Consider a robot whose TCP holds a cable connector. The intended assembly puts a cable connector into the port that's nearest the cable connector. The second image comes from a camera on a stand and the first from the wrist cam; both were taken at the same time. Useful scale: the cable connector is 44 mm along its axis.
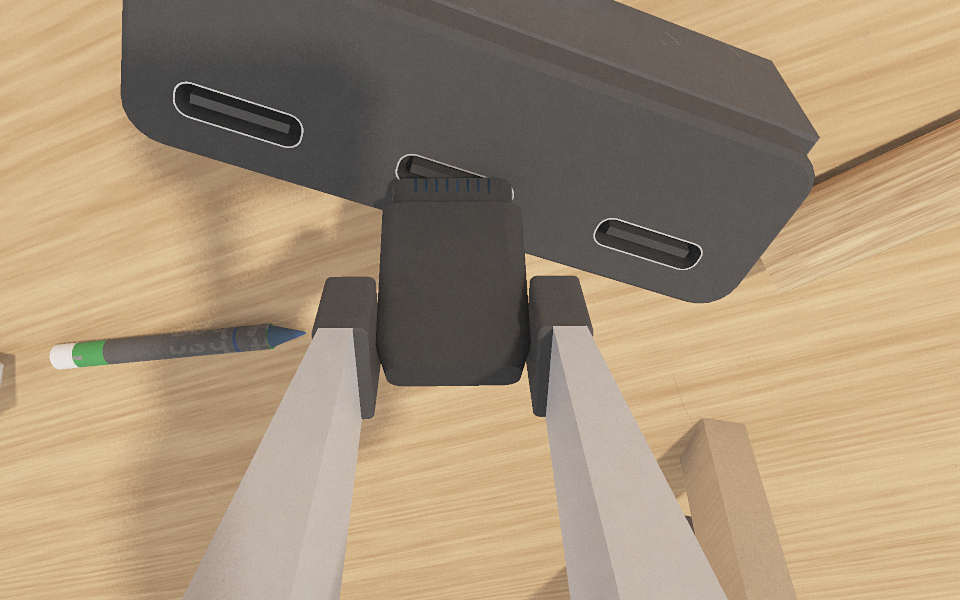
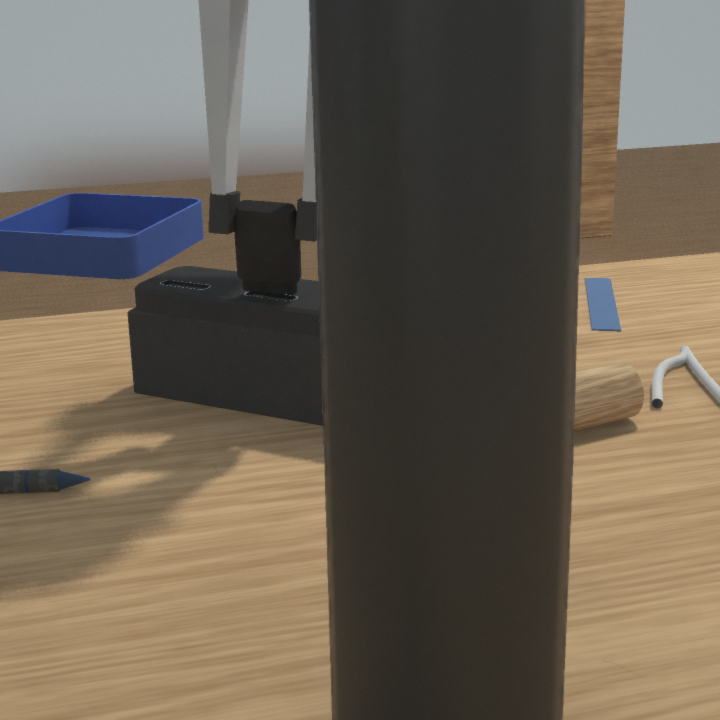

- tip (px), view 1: (452, 188)
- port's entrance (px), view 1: (455, 183)
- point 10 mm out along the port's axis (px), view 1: (452, 209)
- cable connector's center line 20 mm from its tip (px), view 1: (452, 266)
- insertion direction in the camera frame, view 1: [0.03, -0.66, 0.75]
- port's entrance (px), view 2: (270, 295)
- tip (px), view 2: (270, 289)
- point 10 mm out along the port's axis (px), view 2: (270, 274)
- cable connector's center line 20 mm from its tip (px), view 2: (268, 252)
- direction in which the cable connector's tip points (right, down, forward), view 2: [0.00, 0.78, 0.62]
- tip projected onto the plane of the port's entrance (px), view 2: (270, 295)
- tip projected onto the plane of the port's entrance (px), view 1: (453, 180)
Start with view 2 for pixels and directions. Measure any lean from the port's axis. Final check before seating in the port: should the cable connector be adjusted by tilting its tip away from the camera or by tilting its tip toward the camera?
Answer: It should be adjusted by tilting its tip 19.0° toward the camera.
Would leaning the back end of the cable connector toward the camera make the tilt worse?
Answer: Yes
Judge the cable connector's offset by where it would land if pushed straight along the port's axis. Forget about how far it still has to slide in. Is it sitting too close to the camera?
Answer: No
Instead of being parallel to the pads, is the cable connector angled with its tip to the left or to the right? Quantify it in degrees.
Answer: 0.0°
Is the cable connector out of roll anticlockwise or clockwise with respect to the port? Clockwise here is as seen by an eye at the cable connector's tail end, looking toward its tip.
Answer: anticlockwise
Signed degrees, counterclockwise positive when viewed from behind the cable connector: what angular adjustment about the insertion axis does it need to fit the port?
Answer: -17.5
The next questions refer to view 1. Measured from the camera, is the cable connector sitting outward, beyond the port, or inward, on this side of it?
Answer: Inward
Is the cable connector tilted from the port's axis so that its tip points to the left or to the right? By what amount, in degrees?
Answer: left, 5.5°
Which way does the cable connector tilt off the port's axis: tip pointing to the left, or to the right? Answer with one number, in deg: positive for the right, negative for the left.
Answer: -5.5
